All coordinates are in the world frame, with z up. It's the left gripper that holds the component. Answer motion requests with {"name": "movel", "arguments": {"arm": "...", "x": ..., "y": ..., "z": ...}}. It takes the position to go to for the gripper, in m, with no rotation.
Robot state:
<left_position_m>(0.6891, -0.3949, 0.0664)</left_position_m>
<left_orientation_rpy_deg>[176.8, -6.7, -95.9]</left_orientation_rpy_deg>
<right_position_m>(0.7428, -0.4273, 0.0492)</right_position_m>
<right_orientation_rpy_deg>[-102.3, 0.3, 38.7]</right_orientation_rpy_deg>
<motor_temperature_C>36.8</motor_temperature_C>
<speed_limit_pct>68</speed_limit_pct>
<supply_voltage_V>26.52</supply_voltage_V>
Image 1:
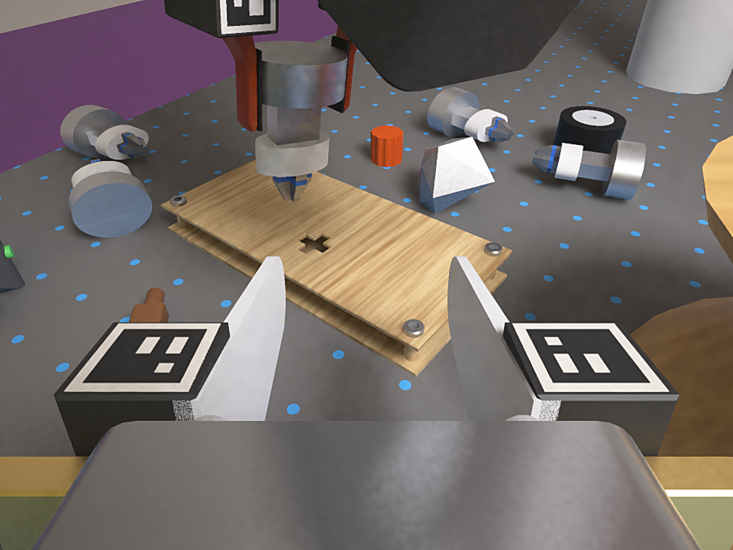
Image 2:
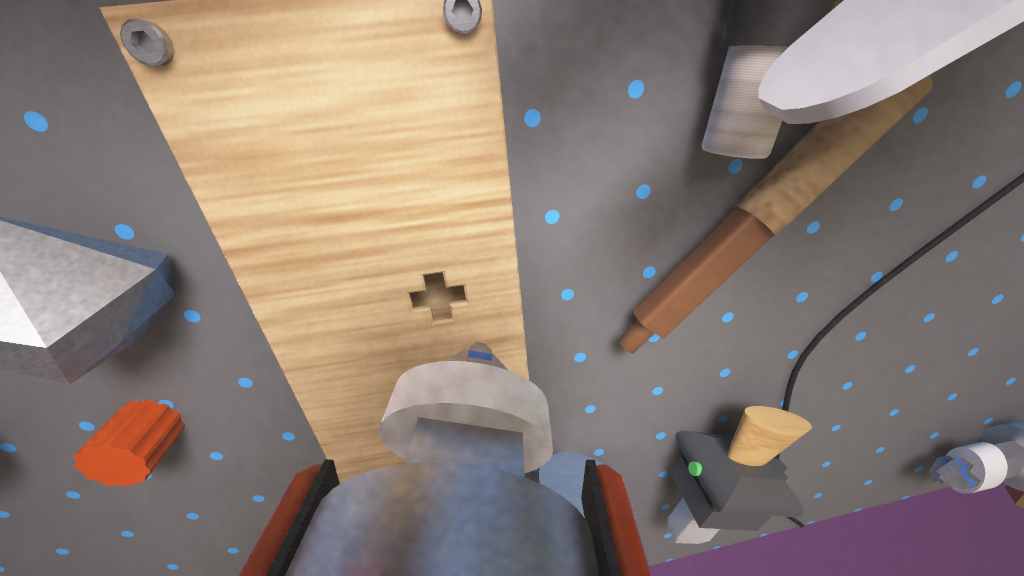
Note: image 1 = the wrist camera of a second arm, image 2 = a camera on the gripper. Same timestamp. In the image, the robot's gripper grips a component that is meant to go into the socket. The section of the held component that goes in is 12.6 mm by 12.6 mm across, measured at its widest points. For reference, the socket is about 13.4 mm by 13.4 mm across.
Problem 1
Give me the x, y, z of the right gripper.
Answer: (0.7428, -0.4273, 0.0492)
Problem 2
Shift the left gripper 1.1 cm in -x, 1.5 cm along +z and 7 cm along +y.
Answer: {"name": "movel", "arguments": {"arm": "left", "x": 0.6781, "y": -0.3249, "z": 0.0814}}
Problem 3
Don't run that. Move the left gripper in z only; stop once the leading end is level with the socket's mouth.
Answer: {"name": "movel", "arguments": {"arm": "left", "x": 0.6891, "y": -0.3949, "z": 0.0424}}
